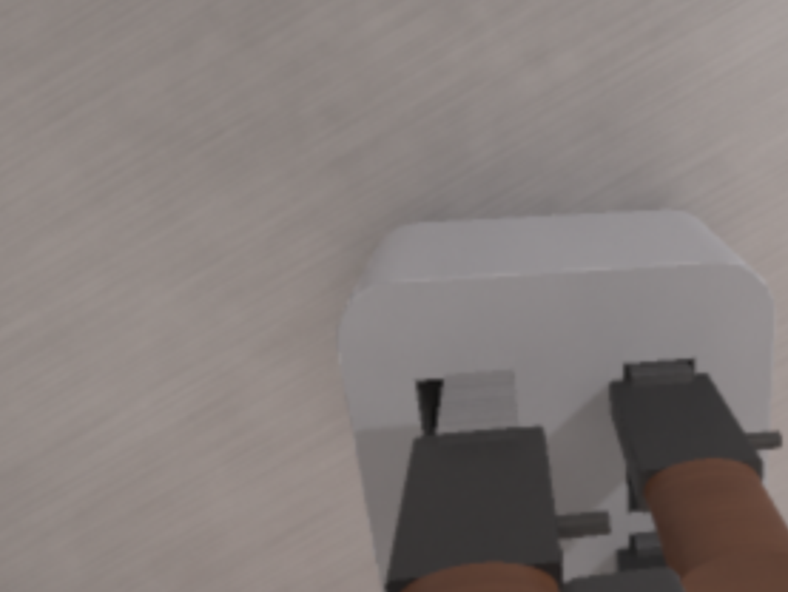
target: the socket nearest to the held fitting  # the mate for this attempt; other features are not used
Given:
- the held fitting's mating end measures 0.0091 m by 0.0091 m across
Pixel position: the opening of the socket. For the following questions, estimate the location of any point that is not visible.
(458, 411)

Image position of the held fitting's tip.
(482, 401)

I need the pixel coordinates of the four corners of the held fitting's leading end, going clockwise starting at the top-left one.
(446, 374), (512, 369), (517, 426), (454, 432)

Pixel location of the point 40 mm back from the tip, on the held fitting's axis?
(478, 575)

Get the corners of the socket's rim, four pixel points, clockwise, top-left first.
(417, 382), (490, 376), (496, 439), (426, 446)

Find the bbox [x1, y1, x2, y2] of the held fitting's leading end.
[446, 369, 517, 432]

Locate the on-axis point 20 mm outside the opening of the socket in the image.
(452, 478)

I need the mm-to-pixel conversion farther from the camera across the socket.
6.2

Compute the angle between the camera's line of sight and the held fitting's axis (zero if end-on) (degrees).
24°

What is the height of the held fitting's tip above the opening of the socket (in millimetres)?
8.3 mm

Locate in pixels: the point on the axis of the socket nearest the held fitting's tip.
(455, 436)

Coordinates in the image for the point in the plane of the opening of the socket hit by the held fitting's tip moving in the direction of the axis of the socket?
(483, 378)

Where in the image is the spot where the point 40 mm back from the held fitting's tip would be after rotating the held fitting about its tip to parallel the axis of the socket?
(478, 575)

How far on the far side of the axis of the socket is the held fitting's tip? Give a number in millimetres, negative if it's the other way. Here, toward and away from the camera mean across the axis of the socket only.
-5.6

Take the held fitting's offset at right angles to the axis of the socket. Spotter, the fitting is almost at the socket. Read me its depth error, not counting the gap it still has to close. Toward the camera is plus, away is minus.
+5.6 mm

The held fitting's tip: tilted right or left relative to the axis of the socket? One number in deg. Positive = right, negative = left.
0

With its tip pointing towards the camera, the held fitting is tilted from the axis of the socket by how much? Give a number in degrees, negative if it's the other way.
0
